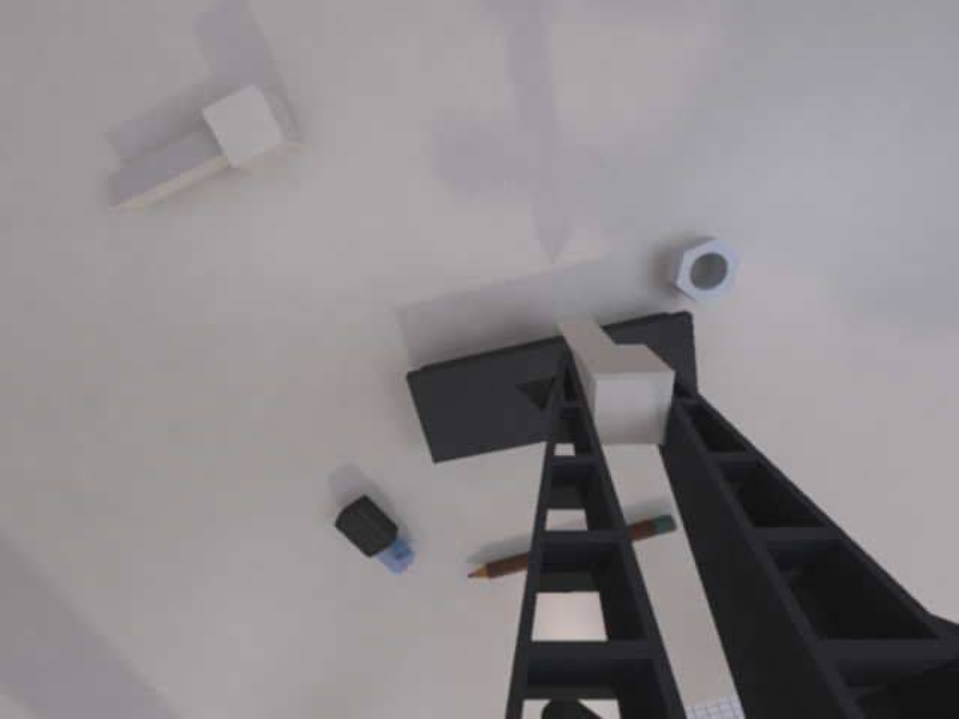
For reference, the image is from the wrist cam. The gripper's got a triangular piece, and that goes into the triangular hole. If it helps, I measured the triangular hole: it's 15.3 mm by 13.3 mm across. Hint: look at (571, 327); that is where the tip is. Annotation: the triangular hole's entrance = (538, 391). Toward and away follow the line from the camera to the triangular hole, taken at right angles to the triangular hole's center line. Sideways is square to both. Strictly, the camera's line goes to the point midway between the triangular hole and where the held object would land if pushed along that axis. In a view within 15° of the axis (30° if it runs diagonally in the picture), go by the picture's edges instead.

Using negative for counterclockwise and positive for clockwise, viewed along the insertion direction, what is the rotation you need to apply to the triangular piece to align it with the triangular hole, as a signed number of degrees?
-12°

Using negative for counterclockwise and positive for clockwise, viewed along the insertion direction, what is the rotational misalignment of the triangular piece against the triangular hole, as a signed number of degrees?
+12°
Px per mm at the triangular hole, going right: 2.7
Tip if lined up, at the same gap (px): (539, 393)

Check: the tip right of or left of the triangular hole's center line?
Right

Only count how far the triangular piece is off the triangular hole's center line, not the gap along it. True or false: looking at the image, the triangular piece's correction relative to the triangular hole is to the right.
False
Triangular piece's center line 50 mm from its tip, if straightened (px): (611, 386)
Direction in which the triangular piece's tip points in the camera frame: [0.03, -0.34, 0.94]
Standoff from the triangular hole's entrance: 1.4 mm
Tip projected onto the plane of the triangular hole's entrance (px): (570, 326)
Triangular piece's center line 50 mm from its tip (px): (612, 386)

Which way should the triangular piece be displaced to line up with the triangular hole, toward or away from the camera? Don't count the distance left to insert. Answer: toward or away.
away

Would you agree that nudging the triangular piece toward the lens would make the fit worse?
Yes
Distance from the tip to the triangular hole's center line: 26.9 mm
